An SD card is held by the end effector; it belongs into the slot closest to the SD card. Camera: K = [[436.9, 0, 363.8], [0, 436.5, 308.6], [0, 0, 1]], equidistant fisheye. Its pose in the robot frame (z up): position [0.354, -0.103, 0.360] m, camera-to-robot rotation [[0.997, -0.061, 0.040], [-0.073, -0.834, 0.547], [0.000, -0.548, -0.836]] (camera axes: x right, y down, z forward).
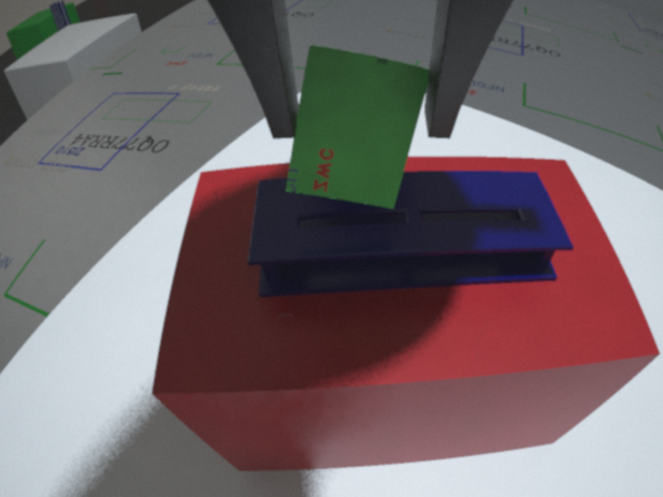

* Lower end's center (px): (340, 197)
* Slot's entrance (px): (352, 217)
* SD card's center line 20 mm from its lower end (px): (358, 111)
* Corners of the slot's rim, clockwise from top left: (299, 215), (404, 209), (406, 220), (298, 226)
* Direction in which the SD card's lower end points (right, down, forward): [-0.21, 0.76, 0.62]
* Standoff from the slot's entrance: 9.1 mm
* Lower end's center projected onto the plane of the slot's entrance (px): (341, 226)
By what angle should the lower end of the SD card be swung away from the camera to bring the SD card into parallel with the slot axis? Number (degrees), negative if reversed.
17
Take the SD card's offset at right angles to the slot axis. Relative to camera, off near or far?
Near
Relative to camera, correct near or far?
Far
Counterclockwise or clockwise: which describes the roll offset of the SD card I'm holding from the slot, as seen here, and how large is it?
Clockwise, 4°.
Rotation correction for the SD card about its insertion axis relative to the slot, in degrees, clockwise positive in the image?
-4
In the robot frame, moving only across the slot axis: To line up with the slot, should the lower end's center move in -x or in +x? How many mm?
2.7 mm +x
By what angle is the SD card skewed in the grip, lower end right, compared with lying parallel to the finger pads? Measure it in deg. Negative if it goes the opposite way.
-12
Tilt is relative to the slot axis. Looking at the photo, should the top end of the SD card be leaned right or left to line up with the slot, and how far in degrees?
Left, 13°
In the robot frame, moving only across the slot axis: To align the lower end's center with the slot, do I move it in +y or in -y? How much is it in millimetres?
2.7 mm +y
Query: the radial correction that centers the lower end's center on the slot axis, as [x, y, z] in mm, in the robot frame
[2.7, 2.7, 0.0]
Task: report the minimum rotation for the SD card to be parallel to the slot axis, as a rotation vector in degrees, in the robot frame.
[16, -14, 0]
